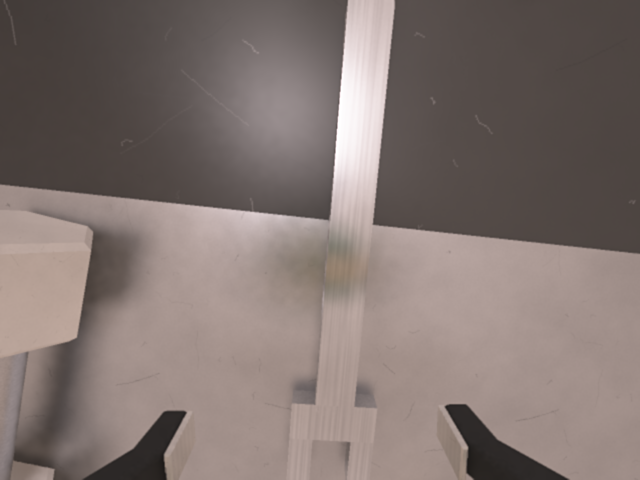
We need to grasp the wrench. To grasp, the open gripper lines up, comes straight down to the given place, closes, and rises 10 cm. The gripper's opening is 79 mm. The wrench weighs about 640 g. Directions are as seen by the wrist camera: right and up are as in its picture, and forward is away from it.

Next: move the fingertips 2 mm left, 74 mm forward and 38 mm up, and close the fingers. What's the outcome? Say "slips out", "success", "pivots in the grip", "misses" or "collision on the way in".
success

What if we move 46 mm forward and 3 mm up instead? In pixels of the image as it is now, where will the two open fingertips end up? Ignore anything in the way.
(230, 366) and (403, 363)

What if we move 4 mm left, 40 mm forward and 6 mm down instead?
(218, 391) and (398, 387)

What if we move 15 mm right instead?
(240, 425) and (481, 419)

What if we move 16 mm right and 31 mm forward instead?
(261, 386) and (452, 382)
